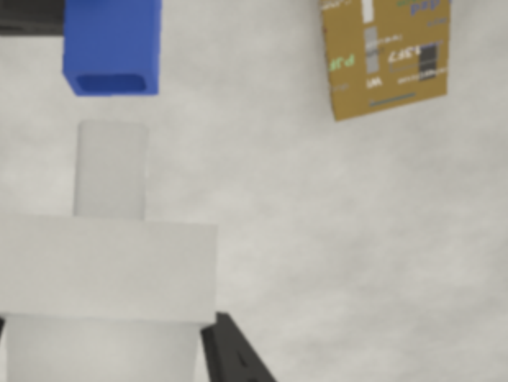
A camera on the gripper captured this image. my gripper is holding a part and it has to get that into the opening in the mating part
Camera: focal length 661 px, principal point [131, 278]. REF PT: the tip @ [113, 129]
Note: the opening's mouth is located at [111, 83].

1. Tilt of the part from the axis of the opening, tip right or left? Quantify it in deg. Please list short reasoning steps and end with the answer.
Tip at [113, 129]
50 mm back along its center line: [100, 379]
If it were straight, that would be at [102, 379]
The difference has a component of 1.7 px left
At about 5.2 px/mm, that's 1.7 / 5.2 = 0.3 mm
Its tail end leans asin(0.3 / 50) = 0° that way
Answer: 0°

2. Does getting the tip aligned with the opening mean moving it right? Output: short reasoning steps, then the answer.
Tip at [113, 129], opening at [111, 83]
Gap along the axis ≈ 12.3 mm
Pushed straight in, it lands at [116, 71]
Its miss has a component of 3.7 px right
Scale that way ≈ 4.79 px/mm
Offset = 3.7 / 4.79 = 0.8 mm
Answer: No

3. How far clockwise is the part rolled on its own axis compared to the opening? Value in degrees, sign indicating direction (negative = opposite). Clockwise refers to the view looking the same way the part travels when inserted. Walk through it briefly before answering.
Across its tip, its midline runs from [80, 127] to [146, 131]
Matched to the opening, that would run from [80, 129] to [146, 129]
So it's rolled about 11° clockwise
Answer: 11

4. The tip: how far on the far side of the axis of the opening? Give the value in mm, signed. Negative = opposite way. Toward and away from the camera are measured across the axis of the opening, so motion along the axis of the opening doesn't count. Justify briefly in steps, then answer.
Tip at [113, 129], opening at [111, 83]
Gap along the axis ≈ 12.3 mm
Pushed straight in, it lands at [116, 71]
Its miss has a component of 12.8 px toward the camera
Scale that way ≈ 1.97 px/mm
Offset = 12.8 / 1.97 = 6.5 mm
Answer: -6.5

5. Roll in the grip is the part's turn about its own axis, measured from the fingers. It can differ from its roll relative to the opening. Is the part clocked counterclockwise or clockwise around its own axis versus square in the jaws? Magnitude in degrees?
0°
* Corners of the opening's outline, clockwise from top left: [73, 75], [142, 73], [148, 91], [83, 93]
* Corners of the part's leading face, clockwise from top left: [79, 119], [148, 123], [145, 138], [80, 135]
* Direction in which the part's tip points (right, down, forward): [0.05, -0.99, 0.15]
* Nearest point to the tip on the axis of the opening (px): [109, 139]
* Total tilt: 2°
